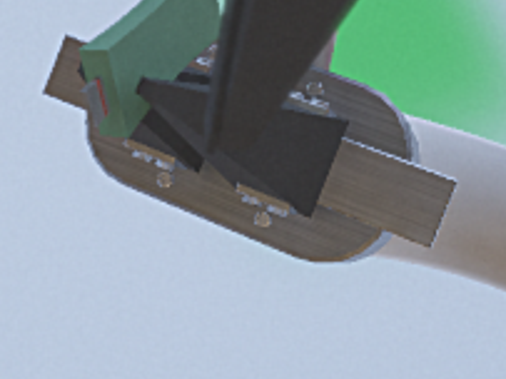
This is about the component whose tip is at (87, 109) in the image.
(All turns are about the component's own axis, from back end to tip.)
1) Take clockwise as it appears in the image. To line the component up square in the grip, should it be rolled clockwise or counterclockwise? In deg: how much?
clockwise, 19.4°
